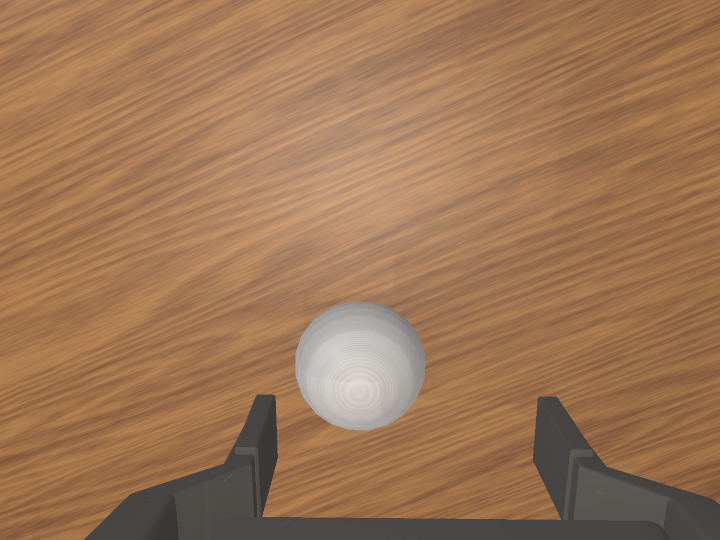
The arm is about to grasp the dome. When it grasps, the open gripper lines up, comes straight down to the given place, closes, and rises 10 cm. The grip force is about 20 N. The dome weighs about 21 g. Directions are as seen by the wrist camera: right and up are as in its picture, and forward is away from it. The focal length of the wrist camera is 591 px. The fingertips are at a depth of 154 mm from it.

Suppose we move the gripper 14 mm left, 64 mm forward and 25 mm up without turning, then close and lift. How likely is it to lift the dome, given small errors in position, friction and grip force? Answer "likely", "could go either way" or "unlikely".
unlikely
